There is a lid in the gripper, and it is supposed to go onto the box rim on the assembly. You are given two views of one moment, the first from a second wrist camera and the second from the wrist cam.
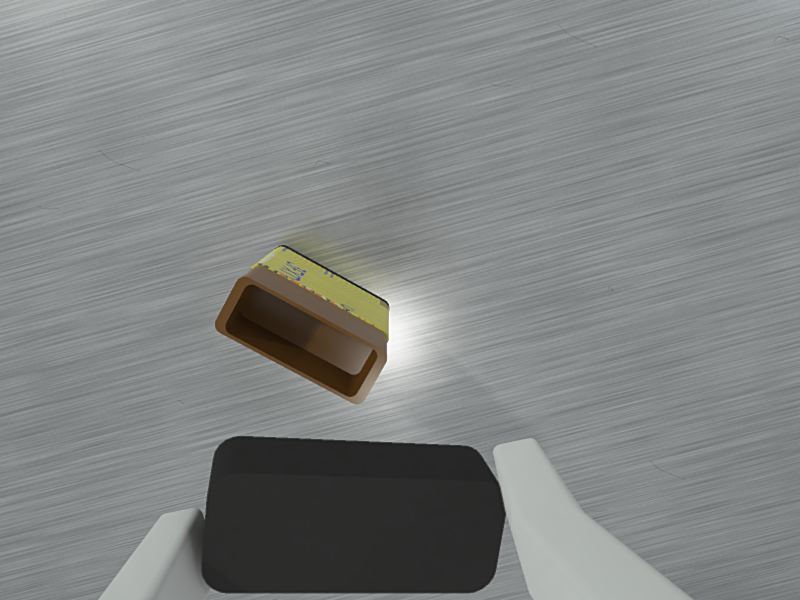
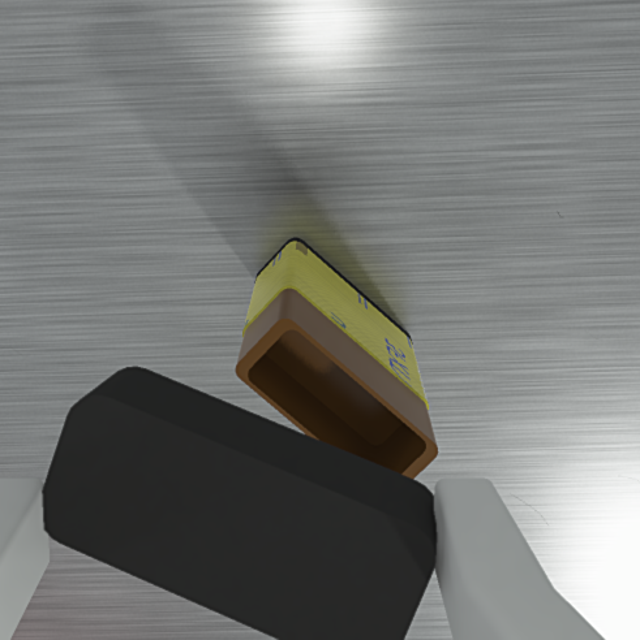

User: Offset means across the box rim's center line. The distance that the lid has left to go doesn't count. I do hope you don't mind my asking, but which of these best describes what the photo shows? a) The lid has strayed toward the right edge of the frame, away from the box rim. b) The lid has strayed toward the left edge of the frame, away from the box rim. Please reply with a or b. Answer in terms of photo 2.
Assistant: b

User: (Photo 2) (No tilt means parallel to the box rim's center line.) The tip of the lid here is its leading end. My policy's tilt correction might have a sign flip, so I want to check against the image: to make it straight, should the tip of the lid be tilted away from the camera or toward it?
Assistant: The tip should be tilted toward the camera.

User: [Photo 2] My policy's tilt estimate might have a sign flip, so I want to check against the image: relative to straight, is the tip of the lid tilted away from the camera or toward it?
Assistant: The tip is tilted away from the camera.

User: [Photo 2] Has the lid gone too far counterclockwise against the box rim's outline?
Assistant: Yes

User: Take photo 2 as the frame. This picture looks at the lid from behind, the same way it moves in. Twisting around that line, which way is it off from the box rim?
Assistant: Counterclockwise.

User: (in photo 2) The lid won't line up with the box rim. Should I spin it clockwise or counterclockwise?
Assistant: Spin it 22° clockwise.

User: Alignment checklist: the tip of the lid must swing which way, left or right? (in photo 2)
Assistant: left

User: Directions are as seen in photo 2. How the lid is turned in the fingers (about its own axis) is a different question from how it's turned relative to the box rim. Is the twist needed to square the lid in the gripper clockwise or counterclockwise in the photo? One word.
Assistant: counterclockwise

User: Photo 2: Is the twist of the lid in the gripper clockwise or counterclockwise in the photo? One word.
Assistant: clockwise

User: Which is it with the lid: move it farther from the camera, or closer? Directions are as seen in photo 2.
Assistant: Move it farther from the camera, 17 mm.

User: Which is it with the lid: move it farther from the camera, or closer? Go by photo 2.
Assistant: Move it farther from the camera, 17 mm.
